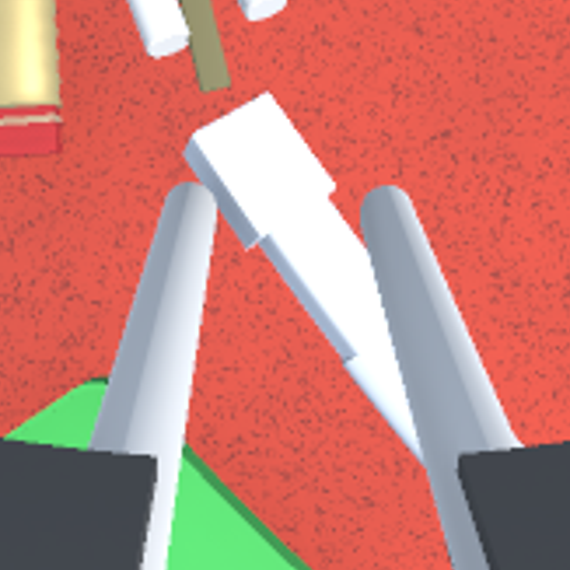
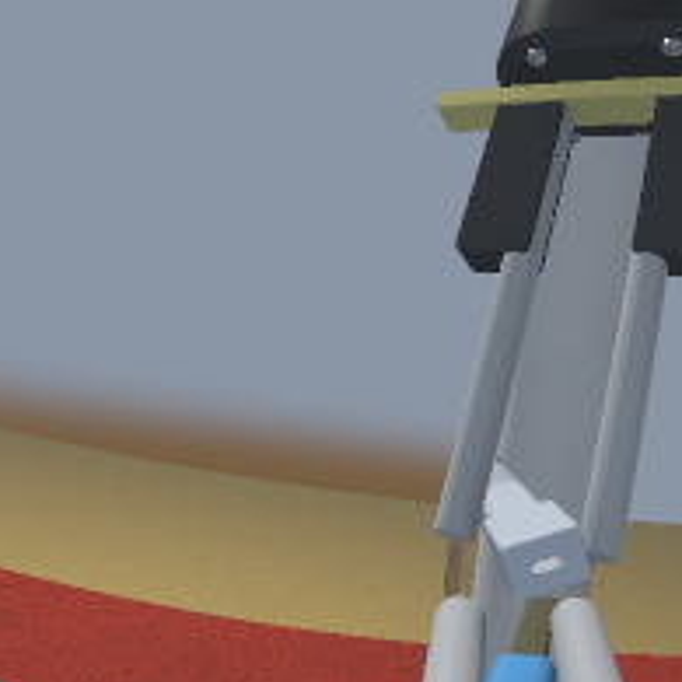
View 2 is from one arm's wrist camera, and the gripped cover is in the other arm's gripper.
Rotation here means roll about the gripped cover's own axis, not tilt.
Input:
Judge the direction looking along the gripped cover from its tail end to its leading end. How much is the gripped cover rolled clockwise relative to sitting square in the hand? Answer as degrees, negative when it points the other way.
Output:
16
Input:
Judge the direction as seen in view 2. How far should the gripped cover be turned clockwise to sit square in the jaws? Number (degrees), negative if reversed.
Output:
16
